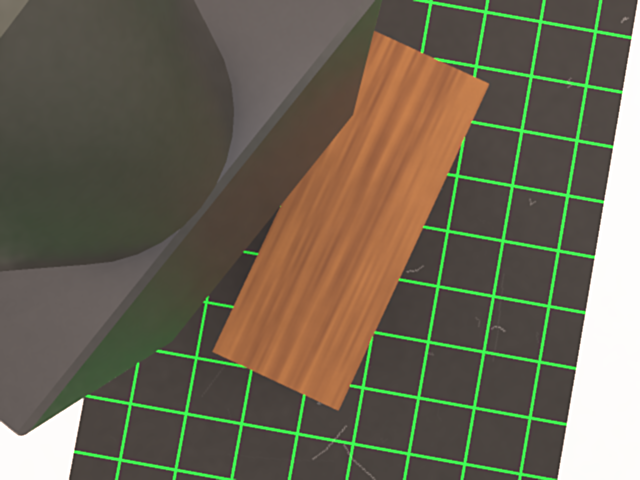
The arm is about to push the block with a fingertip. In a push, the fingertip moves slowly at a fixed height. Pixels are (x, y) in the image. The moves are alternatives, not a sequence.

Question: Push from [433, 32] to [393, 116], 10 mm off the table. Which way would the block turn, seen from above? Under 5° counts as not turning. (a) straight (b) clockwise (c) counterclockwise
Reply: a

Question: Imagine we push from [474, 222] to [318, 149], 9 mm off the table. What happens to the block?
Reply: It slides, and turns counterclockwise by about 45° (seen from above).

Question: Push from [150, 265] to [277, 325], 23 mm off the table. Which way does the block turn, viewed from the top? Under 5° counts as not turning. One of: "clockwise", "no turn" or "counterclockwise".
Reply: counterclockwise
